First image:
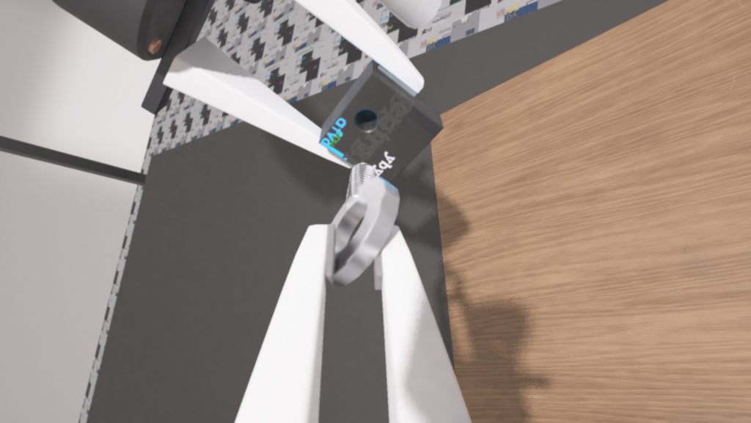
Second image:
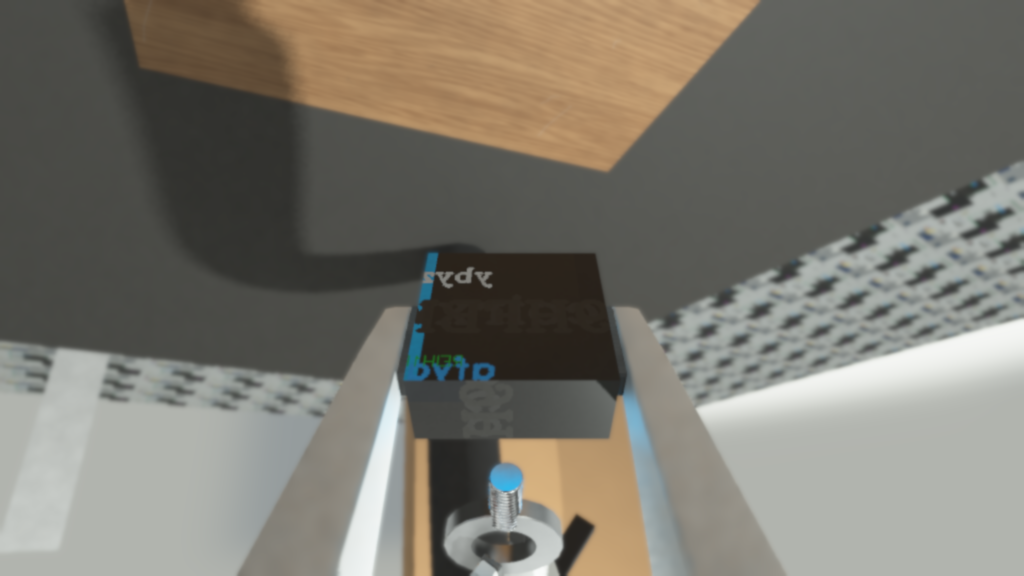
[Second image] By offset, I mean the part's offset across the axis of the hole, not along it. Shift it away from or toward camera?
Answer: Toward
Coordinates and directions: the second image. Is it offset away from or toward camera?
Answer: Away
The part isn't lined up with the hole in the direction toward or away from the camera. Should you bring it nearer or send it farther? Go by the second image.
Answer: Nearer
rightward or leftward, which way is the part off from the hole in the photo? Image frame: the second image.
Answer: leftward
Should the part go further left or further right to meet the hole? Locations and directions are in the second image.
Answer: right
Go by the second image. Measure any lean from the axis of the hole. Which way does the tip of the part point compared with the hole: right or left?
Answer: Right
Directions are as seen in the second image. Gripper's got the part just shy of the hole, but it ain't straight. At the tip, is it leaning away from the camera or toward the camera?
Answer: Away
